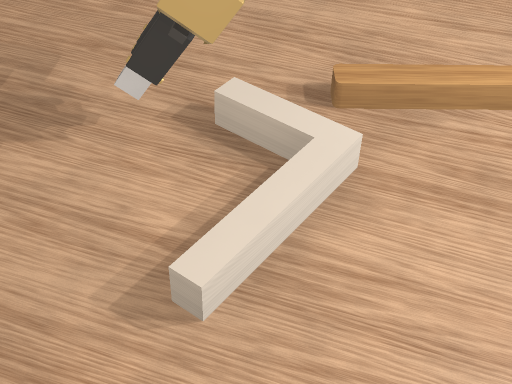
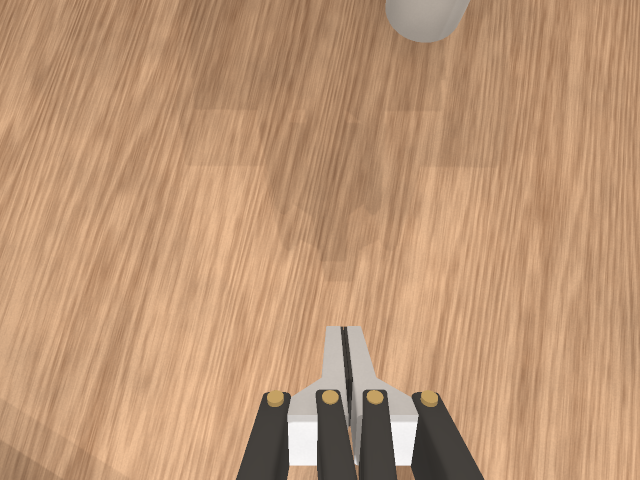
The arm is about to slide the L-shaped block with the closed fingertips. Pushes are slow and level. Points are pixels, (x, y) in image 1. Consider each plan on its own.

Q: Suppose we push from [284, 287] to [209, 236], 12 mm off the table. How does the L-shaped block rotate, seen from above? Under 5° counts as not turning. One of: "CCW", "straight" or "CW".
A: CW

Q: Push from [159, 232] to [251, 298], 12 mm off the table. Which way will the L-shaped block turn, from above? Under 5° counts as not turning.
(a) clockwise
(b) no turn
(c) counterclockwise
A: c

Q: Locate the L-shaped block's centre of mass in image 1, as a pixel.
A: [273, 177]

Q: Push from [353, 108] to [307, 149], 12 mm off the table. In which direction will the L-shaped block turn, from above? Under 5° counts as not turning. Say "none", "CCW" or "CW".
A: none

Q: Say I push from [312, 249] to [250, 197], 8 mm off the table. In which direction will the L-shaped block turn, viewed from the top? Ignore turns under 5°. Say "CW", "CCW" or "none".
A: CW

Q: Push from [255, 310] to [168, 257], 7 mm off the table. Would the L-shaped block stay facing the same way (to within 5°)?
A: No

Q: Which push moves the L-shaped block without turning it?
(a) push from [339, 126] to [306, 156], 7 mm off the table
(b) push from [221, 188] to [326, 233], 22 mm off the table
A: (a)

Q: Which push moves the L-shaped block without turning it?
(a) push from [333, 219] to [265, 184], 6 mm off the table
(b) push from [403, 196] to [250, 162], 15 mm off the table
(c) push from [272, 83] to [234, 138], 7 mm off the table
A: (a)
